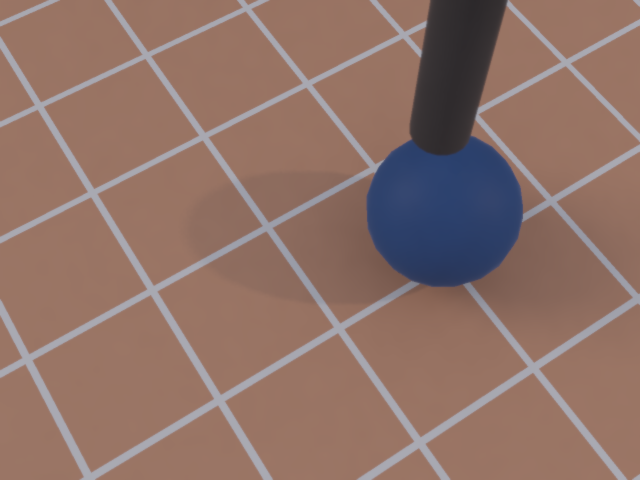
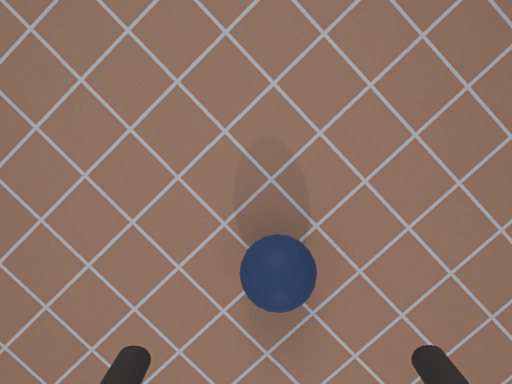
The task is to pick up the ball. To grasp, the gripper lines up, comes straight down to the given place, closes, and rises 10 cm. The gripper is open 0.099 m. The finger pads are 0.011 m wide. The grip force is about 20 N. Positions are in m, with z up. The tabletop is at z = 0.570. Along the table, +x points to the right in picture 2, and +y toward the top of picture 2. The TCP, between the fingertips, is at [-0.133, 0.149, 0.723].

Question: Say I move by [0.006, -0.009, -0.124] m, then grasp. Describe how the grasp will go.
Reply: It's held firmly, and lifts cleanly.

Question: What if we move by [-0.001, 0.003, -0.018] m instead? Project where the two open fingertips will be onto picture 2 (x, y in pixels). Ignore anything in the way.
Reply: [159, 329] and [394, 328]

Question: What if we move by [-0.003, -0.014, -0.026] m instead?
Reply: [160, 356] and [381, 356]

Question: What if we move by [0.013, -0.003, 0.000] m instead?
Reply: [184, 365] and [443, 364]

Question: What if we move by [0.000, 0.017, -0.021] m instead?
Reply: [162, 294] and [395, 293]

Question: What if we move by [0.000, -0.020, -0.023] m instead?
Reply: [166, 372] and [390, 372]

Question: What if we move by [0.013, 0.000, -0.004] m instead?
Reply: [186, 352] and [439, 352]

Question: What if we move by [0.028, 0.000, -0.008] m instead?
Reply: [225, 347] and [473, 347]

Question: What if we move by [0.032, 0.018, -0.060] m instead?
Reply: [241, 264] and [435, 263]
